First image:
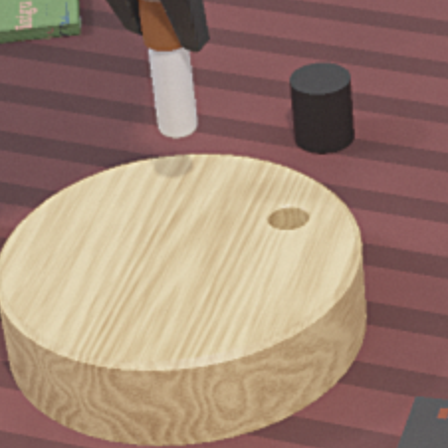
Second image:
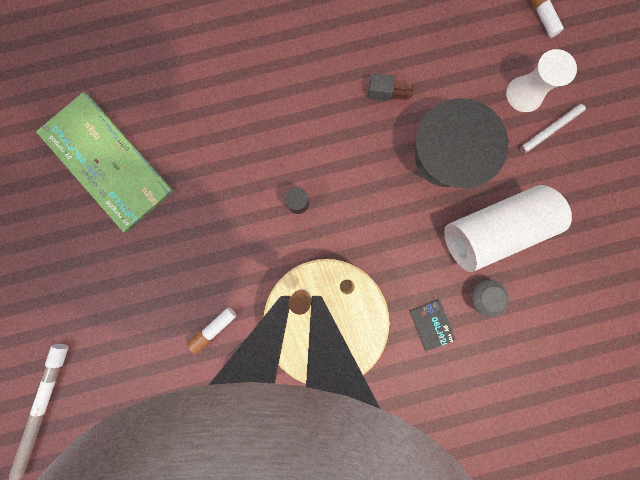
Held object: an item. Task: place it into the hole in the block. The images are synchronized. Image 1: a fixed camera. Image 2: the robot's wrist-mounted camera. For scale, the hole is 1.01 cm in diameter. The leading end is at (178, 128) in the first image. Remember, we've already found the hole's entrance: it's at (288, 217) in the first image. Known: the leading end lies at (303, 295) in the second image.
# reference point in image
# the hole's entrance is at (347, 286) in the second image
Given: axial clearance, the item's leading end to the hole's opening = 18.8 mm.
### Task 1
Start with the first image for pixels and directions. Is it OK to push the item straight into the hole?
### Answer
Not yet. Shift the item 24 mm right and 16 mm closer to the camera. Then slide it straight in.
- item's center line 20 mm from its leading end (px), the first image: (169, 58)
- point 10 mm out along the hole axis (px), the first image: (285, 183)
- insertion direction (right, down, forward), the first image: [0.00, 0.83, 0.56]
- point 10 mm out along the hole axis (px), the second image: (348, 288)
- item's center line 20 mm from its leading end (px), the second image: (301, 298)
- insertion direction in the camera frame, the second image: [0.00, 0.07, 1.00]
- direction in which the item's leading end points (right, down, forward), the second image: [0.00, 0.07, 1.00]
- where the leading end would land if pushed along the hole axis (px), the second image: (305, 292)
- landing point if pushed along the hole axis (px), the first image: (186, 191)
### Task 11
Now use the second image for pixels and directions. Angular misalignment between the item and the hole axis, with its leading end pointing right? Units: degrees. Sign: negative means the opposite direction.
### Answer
0
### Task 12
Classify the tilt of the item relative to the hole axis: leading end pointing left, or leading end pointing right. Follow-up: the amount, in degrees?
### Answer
0°
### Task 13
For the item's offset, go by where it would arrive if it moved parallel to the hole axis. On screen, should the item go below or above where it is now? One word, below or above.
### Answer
above
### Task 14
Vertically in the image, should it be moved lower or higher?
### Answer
Higher
